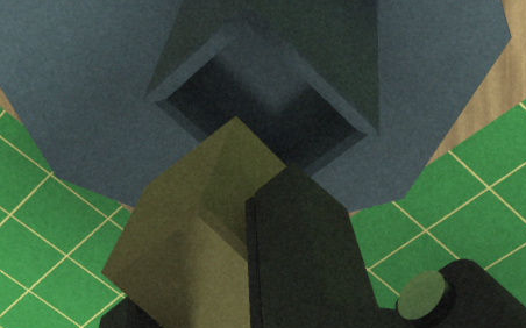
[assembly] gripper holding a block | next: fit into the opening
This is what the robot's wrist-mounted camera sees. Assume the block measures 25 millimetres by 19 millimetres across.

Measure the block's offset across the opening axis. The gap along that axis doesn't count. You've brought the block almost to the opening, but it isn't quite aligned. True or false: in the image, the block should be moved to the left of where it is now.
True
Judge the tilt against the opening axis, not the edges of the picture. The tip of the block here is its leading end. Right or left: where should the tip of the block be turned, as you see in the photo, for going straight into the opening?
left
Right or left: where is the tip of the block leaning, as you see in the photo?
right
